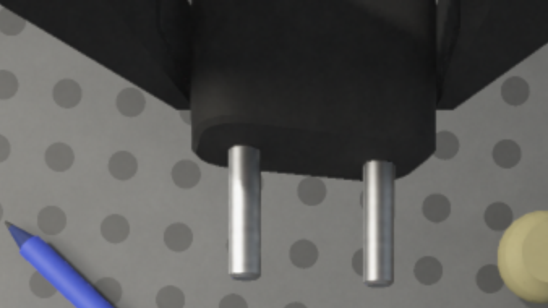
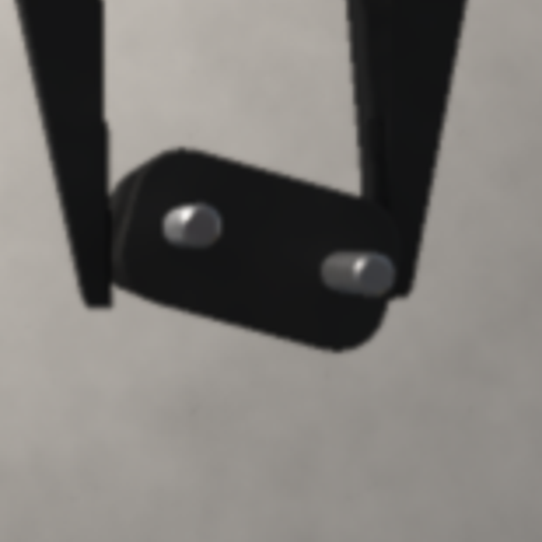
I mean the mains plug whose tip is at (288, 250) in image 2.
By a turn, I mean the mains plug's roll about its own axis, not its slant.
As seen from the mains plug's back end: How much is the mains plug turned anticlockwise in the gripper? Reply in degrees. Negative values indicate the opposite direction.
17
